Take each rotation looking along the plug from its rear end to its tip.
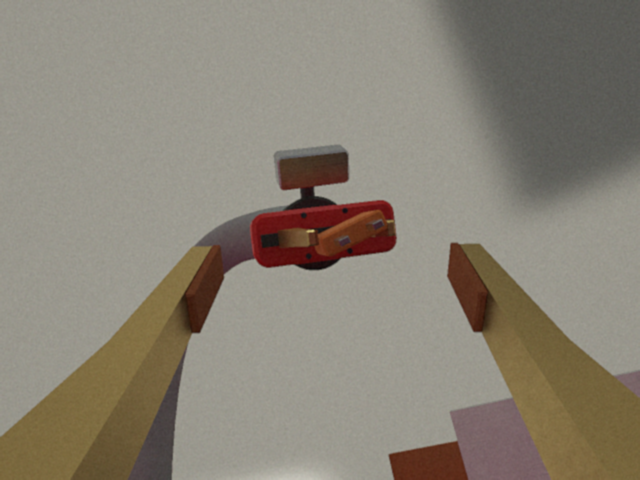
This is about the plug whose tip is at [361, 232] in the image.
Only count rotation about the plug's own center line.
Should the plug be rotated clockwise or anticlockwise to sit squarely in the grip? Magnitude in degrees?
19 deg anticlockwise
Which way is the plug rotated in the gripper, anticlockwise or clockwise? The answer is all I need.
clockwise
